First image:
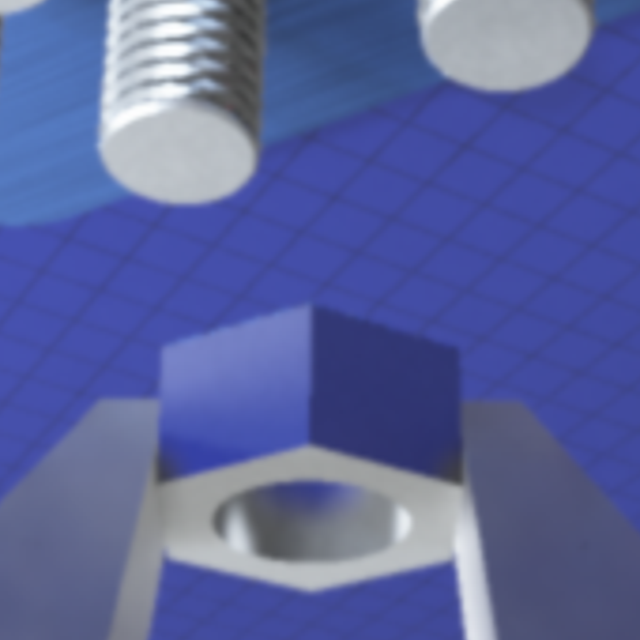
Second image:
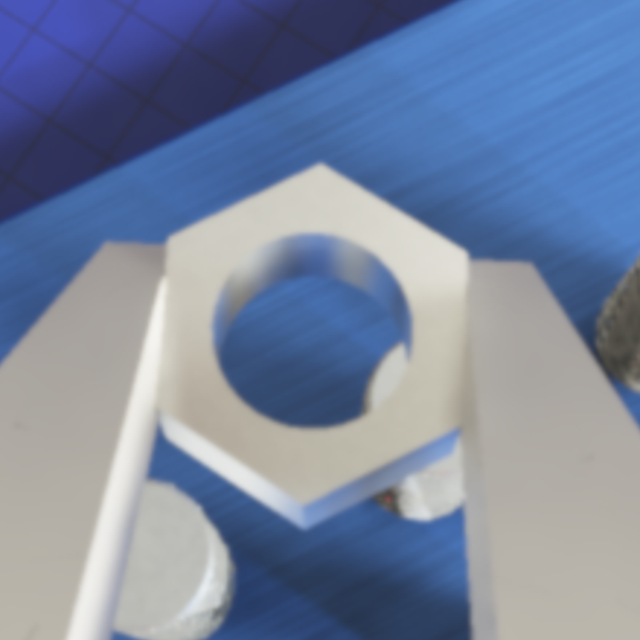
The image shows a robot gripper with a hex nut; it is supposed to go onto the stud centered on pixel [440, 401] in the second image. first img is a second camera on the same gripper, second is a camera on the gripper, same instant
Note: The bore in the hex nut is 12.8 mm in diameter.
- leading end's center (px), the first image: [311, 386]
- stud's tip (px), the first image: [179, 157]
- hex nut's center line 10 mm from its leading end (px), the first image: [310, 521]
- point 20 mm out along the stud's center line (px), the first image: [165, 390]
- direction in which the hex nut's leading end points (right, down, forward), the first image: [0.00, -0.90, 0.44]
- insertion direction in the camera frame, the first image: [0.01, -0.87, 0.49]
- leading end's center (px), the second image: [313, 366]
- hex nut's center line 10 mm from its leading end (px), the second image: [312, 330]
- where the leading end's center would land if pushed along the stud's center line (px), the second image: [314, 409]
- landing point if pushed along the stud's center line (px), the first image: [315, 148]
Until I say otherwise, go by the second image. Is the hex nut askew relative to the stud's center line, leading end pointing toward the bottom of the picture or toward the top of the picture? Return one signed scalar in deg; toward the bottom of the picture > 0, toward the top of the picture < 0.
3
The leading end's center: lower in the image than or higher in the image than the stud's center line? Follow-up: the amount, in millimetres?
0.5 mm lower
